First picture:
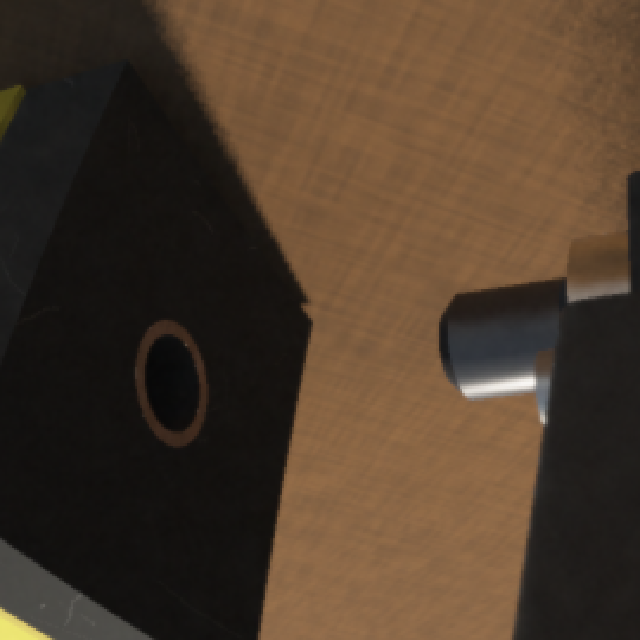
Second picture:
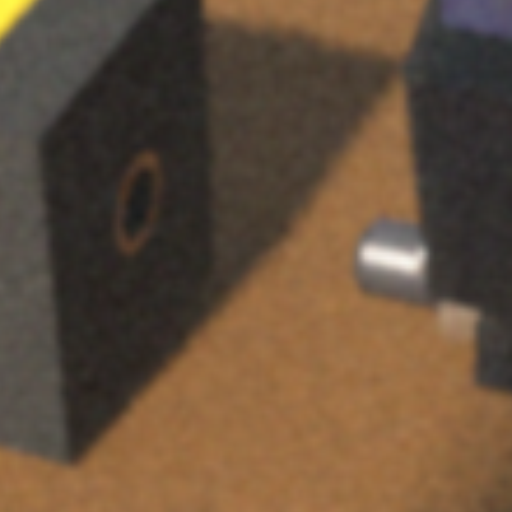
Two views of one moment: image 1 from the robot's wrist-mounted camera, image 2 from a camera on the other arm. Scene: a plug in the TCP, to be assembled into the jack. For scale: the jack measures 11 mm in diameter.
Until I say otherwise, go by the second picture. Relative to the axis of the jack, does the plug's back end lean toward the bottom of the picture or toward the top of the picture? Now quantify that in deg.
0°
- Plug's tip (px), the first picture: [451, 348]
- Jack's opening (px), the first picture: [172, 383]
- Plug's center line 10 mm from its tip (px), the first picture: [549, 335]
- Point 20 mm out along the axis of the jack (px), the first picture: [332, 364]
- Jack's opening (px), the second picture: [138, 203]
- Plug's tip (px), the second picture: [362, 253]
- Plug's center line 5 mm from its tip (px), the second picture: [398, 261]
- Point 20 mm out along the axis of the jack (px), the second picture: [272, 233]
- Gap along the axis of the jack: 3.31 cm
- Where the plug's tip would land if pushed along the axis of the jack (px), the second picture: [138, 203]
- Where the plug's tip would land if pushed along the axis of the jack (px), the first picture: [172, 383]

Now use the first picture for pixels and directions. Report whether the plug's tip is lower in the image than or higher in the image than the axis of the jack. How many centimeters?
0.00 cm

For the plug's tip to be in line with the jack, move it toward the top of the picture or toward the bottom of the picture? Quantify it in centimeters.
0.00 cm
